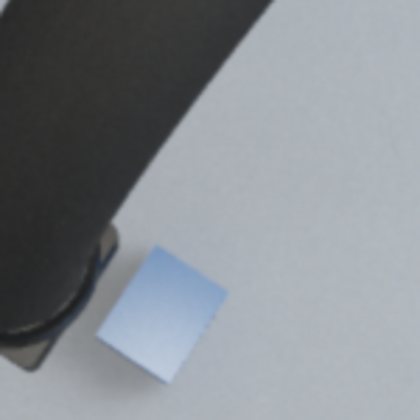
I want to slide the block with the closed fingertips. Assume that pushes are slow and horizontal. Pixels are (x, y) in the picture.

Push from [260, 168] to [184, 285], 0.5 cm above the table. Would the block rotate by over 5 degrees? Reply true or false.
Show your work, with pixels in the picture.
In the picture, it goes mostly down.
The center of mass is at [162, 315].
The push's line passes through the center of mass.
Pushing down, through the center of mass, slides it with almost no turn.
Answer: false
